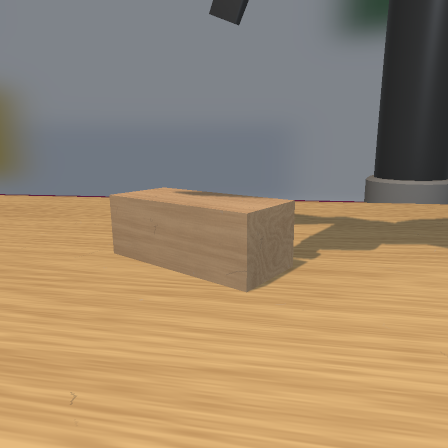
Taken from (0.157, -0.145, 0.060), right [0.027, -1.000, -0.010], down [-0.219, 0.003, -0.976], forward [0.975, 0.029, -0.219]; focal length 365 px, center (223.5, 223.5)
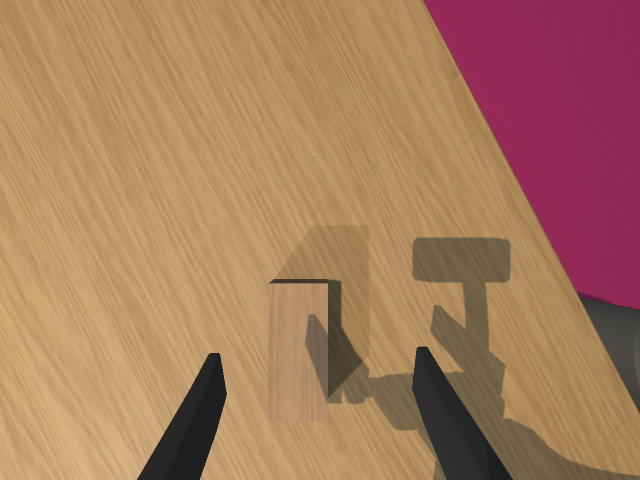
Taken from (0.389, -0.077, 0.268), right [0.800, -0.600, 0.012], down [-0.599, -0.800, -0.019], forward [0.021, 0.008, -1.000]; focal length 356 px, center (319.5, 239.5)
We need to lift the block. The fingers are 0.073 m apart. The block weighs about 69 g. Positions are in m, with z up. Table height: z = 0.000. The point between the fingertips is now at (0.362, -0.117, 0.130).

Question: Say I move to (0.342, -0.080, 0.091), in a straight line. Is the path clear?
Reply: Yes
